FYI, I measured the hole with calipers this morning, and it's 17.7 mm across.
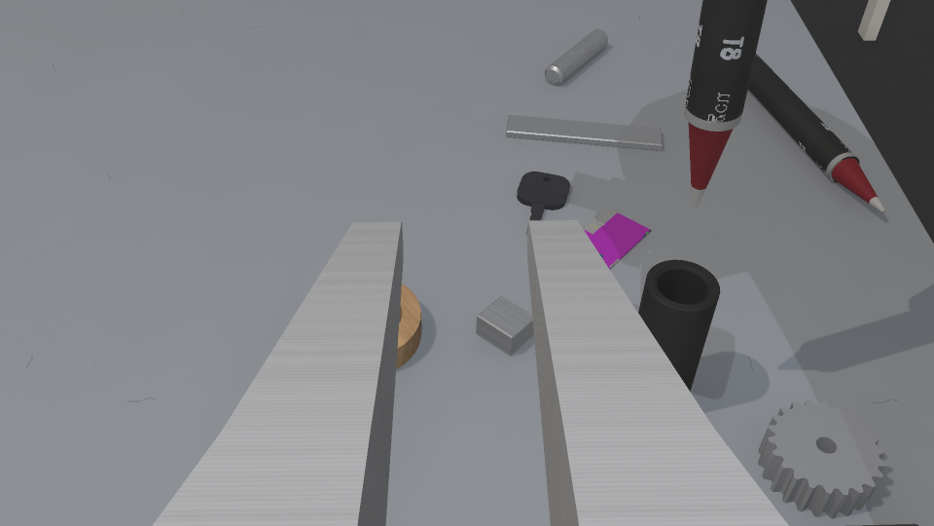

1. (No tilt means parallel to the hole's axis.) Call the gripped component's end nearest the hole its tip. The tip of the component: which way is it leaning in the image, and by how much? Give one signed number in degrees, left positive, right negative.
-2.6°

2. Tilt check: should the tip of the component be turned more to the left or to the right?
left

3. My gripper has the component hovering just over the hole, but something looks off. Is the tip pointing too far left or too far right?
Too far right.

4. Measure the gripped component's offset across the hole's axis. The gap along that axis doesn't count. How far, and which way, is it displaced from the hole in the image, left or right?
2.6 mm left

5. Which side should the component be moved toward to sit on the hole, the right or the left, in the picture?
right

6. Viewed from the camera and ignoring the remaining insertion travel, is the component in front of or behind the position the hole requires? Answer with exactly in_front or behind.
in_front
